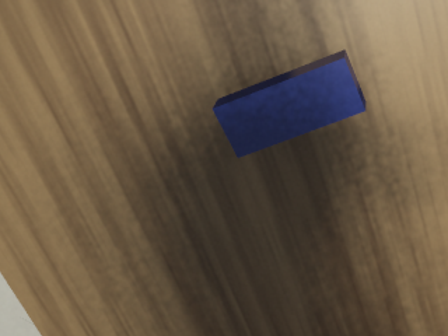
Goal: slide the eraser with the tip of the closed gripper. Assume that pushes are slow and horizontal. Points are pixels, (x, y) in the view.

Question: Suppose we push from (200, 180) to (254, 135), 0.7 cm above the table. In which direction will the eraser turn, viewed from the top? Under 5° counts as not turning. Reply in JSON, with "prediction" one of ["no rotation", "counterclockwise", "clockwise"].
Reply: {"prediction": "no rotation"}
